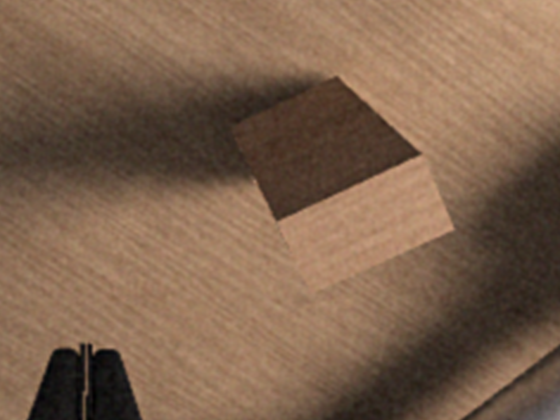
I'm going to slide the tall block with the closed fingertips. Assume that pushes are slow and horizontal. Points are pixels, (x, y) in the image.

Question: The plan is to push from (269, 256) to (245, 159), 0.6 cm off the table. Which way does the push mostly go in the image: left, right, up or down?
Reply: up

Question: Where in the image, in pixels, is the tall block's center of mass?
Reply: (325, 171)

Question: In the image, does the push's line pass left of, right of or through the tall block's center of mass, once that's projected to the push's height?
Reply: Left of it

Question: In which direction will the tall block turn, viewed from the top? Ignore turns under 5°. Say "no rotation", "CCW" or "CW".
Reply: CW
